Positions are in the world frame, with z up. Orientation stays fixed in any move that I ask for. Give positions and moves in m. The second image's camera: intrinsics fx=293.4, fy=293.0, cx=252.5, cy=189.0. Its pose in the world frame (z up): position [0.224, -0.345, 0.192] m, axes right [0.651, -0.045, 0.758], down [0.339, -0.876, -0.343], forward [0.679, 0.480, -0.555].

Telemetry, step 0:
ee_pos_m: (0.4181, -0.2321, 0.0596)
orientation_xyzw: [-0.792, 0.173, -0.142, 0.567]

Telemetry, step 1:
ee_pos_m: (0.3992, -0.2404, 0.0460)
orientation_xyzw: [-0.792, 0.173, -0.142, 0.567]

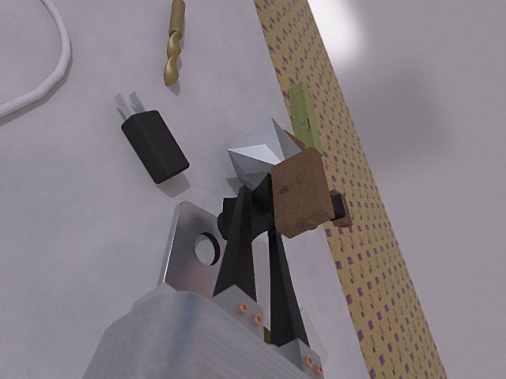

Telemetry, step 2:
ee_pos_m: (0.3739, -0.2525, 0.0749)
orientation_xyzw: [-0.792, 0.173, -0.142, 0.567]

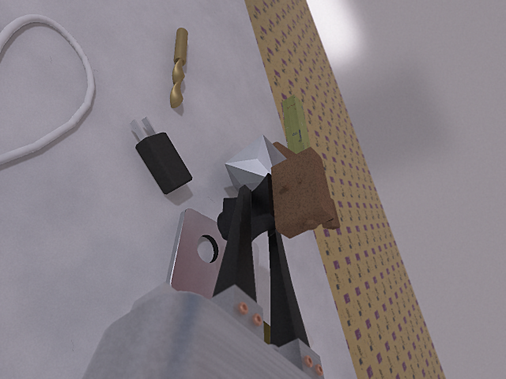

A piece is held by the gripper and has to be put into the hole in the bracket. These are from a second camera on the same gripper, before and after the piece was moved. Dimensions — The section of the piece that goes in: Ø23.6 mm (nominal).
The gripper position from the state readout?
(0.3739, -0.2525, 0.0749)
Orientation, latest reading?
[-0.792, 0.173, -0.142, 0.567]
